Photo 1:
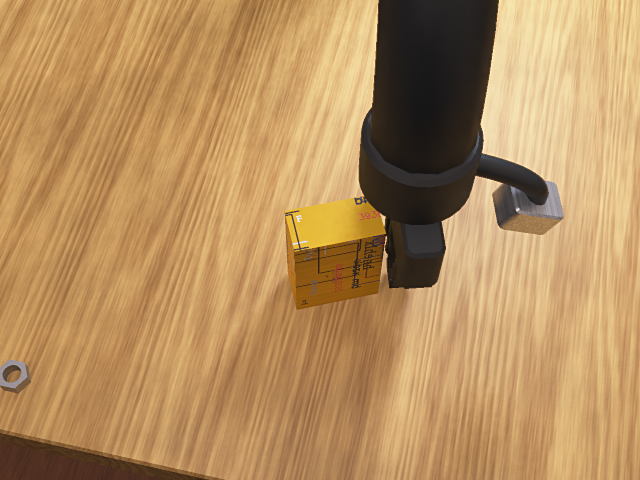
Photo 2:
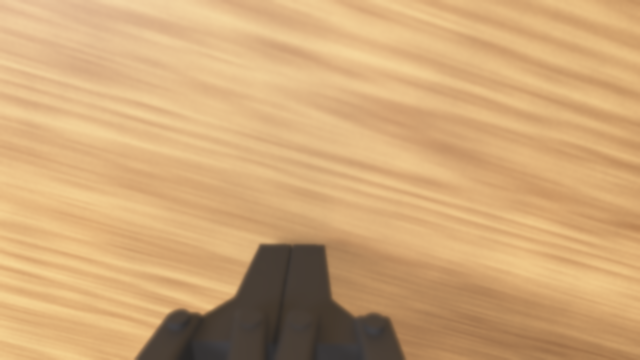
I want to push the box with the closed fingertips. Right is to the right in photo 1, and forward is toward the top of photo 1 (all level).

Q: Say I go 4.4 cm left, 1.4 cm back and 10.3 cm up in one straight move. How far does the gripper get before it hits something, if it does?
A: About 1.2 cm
